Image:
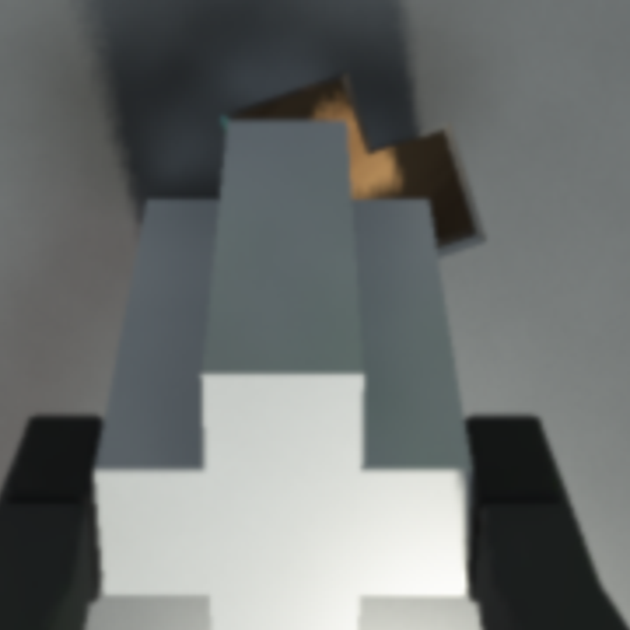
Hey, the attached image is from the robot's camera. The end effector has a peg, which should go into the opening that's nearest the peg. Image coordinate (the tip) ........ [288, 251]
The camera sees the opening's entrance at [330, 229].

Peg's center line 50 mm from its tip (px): [285, 441]
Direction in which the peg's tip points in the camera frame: [0.00, -0.53, 0.85]
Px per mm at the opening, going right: 7.0
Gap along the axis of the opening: 4.0 mm
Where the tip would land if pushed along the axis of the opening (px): [287, 242]
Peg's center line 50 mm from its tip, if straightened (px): [299, 393]
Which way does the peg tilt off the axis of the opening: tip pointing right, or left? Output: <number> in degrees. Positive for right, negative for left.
2.7
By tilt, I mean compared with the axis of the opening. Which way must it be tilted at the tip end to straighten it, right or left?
left
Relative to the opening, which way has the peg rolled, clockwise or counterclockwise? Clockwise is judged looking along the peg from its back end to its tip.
Clockwise
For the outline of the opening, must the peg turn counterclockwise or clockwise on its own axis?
Counterclockwise
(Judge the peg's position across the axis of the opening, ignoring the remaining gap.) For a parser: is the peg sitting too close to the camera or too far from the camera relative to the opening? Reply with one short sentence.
It is too far from the camera.
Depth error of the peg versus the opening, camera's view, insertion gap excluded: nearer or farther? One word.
farther
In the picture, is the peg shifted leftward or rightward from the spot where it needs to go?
It's shifted leftward.
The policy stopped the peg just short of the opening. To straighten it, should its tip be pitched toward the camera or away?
Its tip should be pitched away from the camera.
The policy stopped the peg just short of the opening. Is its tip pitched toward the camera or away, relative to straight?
Its tip is pitched toward the camera.
